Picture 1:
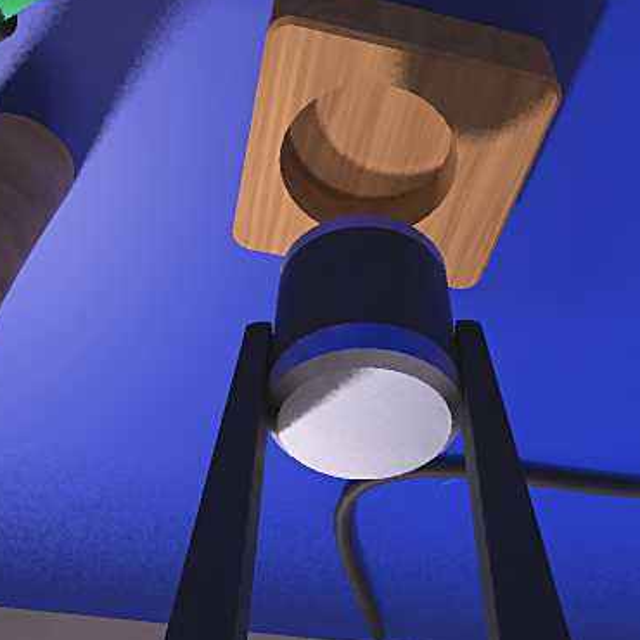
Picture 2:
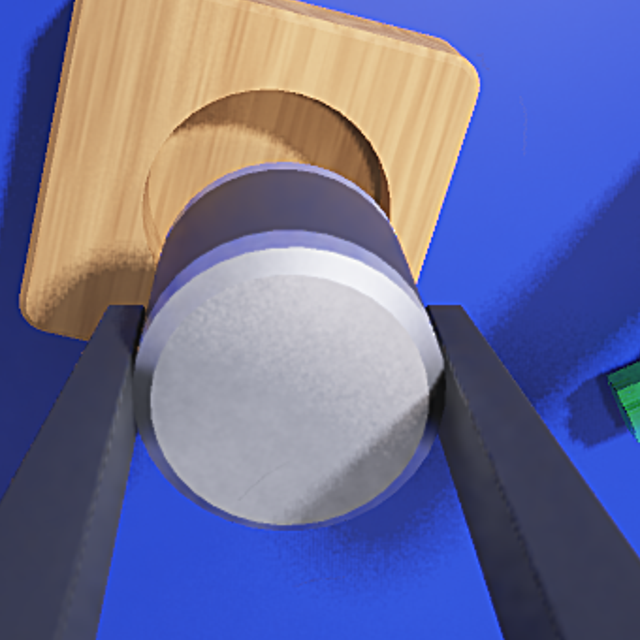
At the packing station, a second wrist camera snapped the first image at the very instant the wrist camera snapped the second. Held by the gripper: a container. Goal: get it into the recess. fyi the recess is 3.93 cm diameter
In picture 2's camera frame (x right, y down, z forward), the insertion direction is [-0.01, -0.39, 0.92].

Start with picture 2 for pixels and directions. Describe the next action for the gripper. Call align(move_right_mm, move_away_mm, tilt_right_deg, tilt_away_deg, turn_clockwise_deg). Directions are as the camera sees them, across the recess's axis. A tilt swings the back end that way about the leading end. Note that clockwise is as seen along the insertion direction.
align(-1.3, 1.9, 0, 0, 0)
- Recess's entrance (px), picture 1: [368, 165]
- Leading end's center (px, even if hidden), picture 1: [363, 275]
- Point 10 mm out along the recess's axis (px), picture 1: [368, 191]
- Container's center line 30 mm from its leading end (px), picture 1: [364, 393]
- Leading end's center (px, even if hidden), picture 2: [280, 278]
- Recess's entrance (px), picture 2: [266, 214]
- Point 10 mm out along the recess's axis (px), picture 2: [267, 233]
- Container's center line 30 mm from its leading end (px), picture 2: [287, 375]
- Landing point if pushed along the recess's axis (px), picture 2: [273, 202]
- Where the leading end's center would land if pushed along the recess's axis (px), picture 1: [363, 173]

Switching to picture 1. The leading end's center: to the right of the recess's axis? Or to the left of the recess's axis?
Left

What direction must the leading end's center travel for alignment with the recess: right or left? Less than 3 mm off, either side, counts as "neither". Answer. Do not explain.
neither
